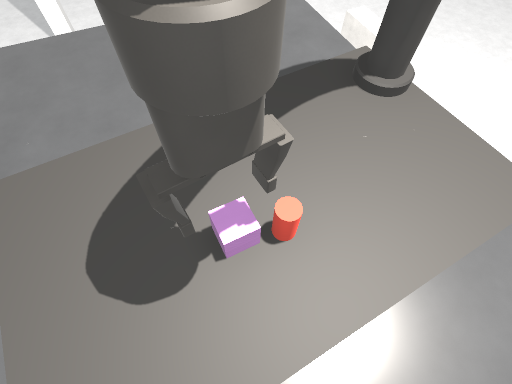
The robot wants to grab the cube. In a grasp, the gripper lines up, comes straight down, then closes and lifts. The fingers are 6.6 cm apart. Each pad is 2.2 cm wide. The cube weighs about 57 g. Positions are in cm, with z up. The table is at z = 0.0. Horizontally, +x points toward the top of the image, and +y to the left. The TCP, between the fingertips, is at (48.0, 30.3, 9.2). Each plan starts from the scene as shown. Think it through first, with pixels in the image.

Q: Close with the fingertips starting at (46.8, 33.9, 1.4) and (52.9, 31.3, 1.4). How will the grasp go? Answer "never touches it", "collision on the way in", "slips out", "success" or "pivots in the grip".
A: Open fingertips: (195, 247) and (224, 197)
Their height above the table: 1.4 cm
Way in: clear.
The fingers overlap it by 2.6 cm from their tips.
They meet a corner or a slope.
That's too steep for friction to hold.
Answer: slips out

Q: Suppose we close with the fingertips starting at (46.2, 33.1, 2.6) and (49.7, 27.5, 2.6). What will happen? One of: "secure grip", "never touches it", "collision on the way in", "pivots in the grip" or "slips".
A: Open fingertips: (200, 249) and (257, 217)
Their height above the table: 2.6 cm
Way in: clear.
The fingers overlap it by 1.4 cm from their tips.
Width at the pads: 3.9 cm
Once gripped, the pads press on it head-on.
Weight: about 57 g
Center of mass: (234, 227), 0.5 cm horizontally from the middle of where it's gripped
The pads can hold that.
Answer: secure grip

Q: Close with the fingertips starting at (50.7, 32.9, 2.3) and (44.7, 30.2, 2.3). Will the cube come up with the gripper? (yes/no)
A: Open fingertips: (207, 210) and (229, 265)
Their height above the table: 2.3 cm
Way in: clear.
The fingers overlap it by 1.7 cm from their tips.
Width at the pads: 4.0 cm
Once gripped, the pads press on it head-on.
Weight: about 57 g
Center of mass: (234, 227), 1.7 cm horizontally from the middle of where it's gripped
The pads can hold that.
Answer: yes
